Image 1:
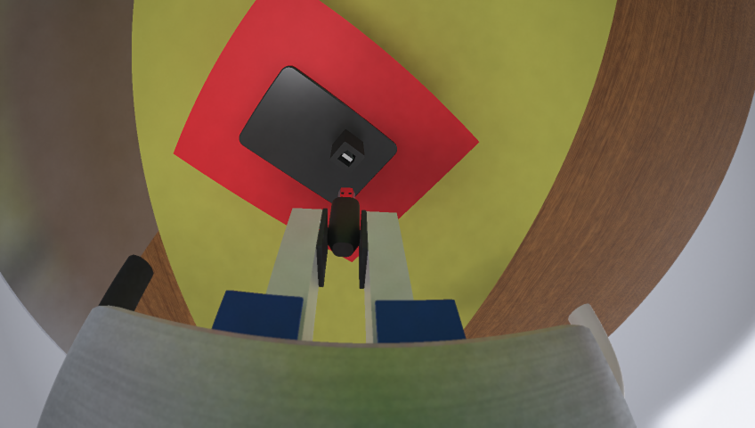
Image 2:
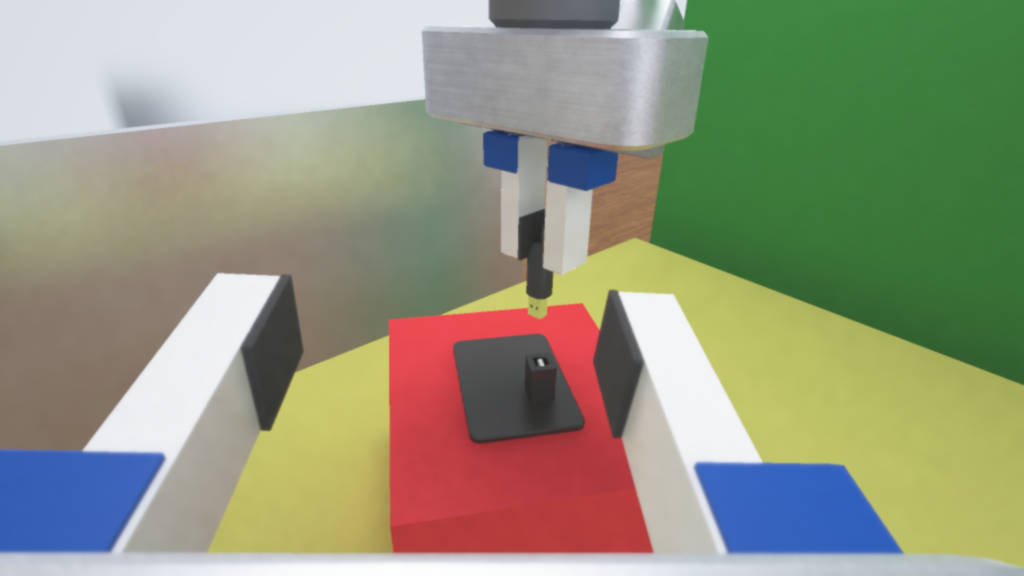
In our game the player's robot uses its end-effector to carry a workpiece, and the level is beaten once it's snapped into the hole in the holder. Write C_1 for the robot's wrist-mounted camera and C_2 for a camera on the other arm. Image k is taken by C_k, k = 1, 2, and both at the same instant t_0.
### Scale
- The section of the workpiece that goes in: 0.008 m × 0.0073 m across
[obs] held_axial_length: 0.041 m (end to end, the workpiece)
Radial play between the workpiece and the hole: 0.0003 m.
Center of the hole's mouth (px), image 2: [541, 361]
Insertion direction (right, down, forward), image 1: [-0.08, -0.57, 0.82]
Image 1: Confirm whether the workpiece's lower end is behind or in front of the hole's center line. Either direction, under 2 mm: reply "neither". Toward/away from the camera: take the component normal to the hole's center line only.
Behind
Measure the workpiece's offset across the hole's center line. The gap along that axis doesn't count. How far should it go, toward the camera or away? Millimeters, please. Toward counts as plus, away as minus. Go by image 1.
+4.7 mm
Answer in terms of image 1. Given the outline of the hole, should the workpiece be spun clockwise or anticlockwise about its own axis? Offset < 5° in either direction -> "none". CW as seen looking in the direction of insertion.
Clockwise
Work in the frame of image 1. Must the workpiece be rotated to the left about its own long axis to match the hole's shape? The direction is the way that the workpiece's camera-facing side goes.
No
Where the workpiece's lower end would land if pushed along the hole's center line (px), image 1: [347, 165]
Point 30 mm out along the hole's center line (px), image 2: [543, 315]
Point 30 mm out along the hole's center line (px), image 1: [346, 183]
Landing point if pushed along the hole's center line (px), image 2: [535, 365]
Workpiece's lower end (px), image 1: [346, 194]
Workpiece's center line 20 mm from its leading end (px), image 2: [539, 279]
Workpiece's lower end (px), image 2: [538, 314]
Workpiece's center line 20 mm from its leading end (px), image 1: [344, 217]
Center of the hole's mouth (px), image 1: [347, 158]
